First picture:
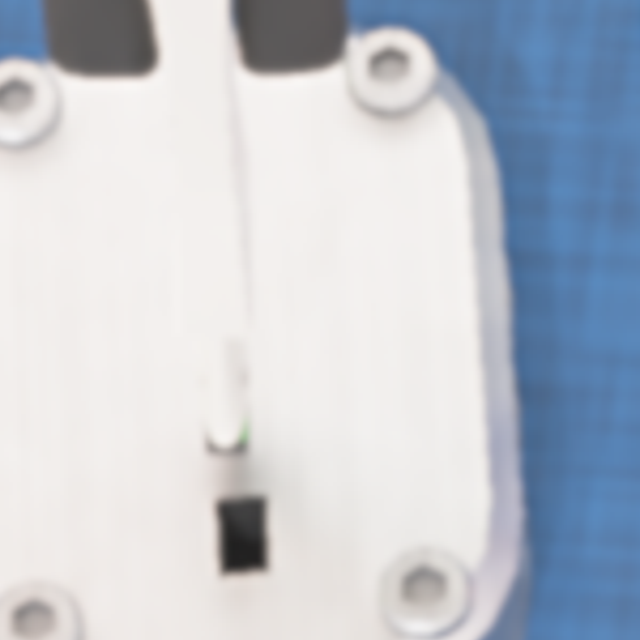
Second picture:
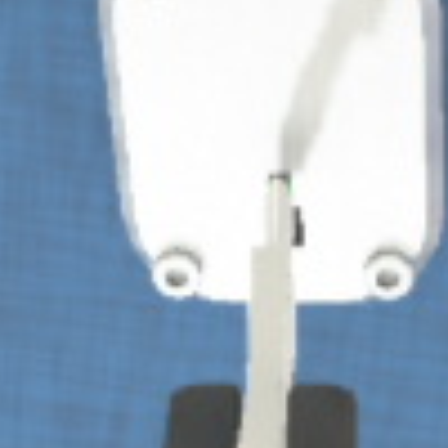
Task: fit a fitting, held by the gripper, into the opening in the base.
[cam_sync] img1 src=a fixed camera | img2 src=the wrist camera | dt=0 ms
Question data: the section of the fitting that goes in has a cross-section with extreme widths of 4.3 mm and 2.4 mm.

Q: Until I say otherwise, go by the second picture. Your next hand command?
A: Tilt the fitting's back end 3 degrees to the left, pivoting on its leading end. Move the fitting 1 mm to the right and 6 mm away from the viewer. Then guide it straight in.
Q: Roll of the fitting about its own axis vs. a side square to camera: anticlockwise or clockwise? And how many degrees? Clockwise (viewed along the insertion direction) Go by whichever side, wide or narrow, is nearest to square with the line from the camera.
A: Can't tell exactly from this view: somewhere between 1 degree anticlockwise and 30 degrees anticlockwise. A closer look or another angle would help.
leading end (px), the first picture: (227, 422)
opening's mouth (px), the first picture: (242, 535)
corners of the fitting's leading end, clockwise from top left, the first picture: (205, 388), (248, 387), (249, 456), (206, 457)
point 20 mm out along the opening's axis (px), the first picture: (206, 359)
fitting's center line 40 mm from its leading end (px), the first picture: (197, 29)
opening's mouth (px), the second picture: (288, 228)
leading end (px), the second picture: (280, 190)
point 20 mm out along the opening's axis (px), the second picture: (269, 344)
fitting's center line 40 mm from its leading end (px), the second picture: (263, 442)
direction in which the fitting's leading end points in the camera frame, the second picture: [0.00, -0.55, 0.83]
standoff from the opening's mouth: 2 mm
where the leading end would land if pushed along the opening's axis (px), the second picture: (282, 177)
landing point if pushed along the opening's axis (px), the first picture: (232, 443)
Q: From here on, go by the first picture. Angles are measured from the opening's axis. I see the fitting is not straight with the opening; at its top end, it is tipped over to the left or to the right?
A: It is tipped to the right.
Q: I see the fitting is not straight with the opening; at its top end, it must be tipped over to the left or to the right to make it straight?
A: It must be tipped to the left.
